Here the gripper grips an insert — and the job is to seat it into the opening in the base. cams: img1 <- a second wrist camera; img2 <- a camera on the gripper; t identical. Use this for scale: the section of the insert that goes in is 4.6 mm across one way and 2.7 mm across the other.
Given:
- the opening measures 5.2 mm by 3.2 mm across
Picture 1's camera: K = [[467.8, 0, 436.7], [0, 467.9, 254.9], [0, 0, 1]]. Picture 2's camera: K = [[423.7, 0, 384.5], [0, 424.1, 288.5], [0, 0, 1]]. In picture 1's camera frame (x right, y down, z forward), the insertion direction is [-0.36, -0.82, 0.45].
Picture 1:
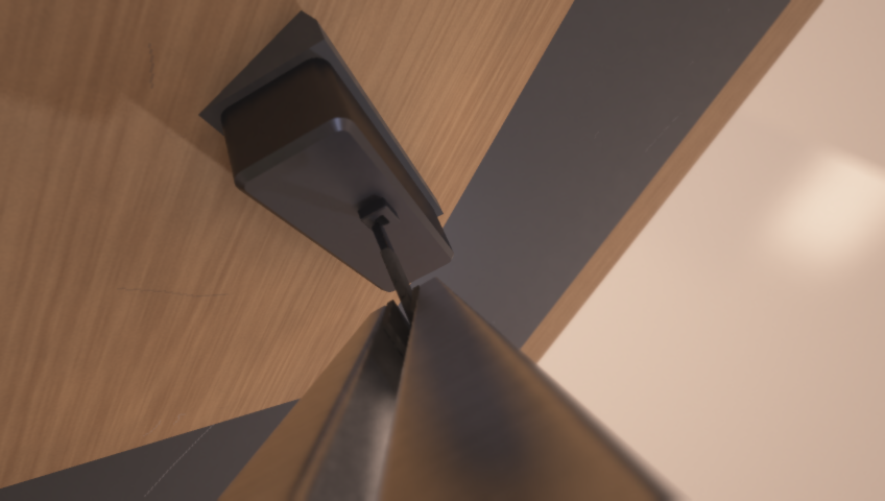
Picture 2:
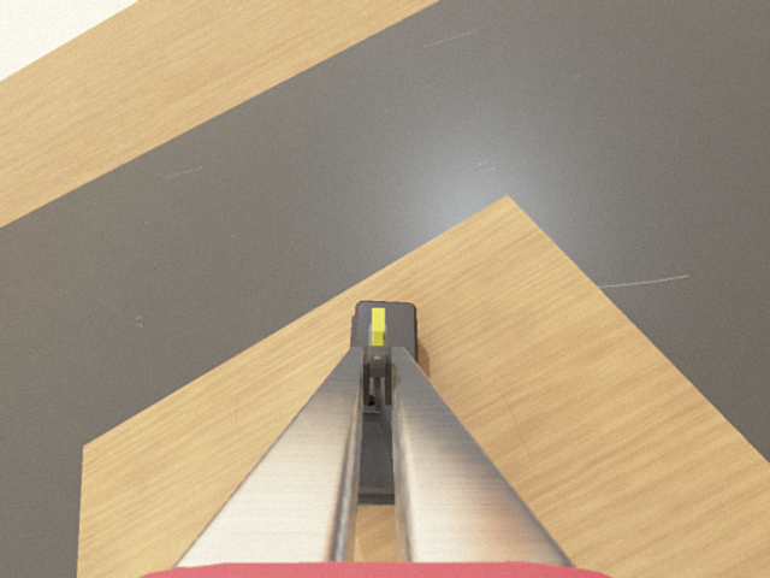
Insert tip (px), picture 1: x=377, y=227
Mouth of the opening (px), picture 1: x=381, y=221
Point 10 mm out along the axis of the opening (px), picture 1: x=392, y=250
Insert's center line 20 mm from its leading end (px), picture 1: x=402, y=286
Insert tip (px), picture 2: x=376, y=397
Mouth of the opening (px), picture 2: x=371, y=400
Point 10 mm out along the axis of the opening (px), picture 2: x=372, y=393
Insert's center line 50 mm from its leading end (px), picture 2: x=377, y=349
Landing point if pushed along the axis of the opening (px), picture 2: x=376, y=397
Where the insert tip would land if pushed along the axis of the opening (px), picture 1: x=377, y=226
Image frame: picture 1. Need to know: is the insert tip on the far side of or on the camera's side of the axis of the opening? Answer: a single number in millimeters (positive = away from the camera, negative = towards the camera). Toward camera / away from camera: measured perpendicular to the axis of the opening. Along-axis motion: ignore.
2
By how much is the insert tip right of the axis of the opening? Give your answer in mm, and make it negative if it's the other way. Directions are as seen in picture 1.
-2
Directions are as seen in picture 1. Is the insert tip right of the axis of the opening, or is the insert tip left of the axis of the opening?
Left
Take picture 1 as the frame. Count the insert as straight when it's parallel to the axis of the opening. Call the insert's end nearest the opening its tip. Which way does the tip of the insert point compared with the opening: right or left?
Left
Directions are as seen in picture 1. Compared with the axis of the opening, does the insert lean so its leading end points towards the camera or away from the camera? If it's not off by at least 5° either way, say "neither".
neither
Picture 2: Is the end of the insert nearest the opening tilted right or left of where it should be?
right
